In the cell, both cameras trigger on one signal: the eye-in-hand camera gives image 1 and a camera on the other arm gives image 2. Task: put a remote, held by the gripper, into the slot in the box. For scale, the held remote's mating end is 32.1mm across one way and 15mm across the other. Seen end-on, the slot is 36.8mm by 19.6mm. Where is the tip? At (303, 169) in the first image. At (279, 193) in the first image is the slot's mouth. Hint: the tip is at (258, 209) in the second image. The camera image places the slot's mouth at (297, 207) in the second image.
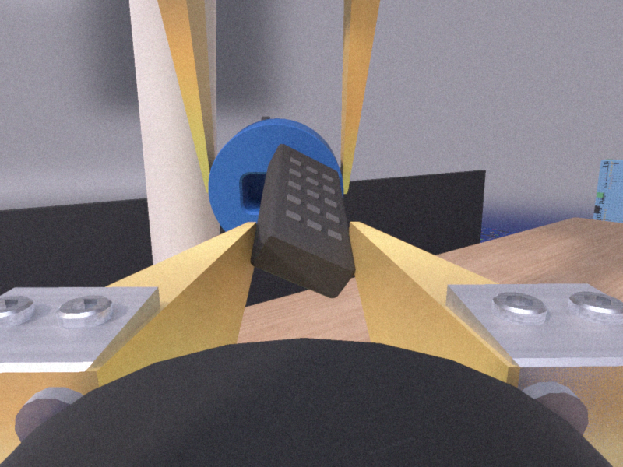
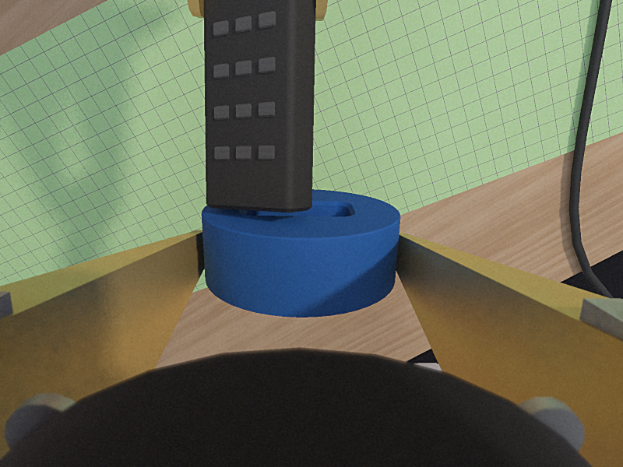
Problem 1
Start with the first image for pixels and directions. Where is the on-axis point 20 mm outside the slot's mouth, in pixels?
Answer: (276, 205)
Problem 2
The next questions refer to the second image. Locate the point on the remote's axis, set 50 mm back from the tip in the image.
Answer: (259, 43)
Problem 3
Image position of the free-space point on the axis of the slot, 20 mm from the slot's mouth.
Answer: (297, 149)
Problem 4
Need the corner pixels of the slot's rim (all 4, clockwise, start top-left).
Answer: (247, 200), (347, 202), (353, 215), (240, 214)
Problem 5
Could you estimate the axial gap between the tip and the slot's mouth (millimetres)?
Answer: 2.6 mm
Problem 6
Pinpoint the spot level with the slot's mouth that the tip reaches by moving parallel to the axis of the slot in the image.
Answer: (258, 216)
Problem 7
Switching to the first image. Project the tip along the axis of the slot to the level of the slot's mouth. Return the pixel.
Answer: (303, 168)
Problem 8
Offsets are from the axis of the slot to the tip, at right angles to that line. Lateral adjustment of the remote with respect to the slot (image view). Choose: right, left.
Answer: Left
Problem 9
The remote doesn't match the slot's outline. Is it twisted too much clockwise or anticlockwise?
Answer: clockwise
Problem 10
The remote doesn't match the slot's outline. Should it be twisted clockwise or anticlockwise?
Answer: anticlockwise
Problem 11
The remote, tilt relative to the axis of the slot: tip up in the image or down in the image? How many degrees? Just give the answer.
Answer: Up, 10°
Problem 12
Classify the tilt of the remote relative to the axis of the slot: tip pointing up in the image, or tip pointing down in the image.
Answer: Up
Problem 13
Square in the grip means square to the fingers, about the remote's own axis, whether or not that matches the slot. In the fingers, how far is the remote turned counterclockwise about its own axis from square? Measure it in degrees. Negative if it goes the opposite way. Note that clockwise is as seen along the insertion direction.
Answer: -28
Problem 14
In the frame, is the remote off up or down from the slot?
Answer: up
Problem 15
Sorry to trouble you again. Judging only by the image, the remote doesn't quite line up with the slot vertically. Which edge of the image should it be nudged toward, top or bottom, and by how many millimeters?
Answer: Bottom, 12.7 mm
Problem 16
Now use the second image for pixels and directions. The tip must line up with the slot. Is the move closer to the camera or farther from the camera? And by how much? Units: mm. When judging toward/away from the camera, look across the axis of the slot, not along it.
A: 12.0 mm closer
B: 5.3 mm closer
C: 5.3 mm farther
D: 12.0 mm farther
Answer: D
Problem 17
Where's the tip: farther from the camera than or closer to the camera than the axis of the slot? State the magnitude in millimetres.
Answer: Closer, 12.0 mm
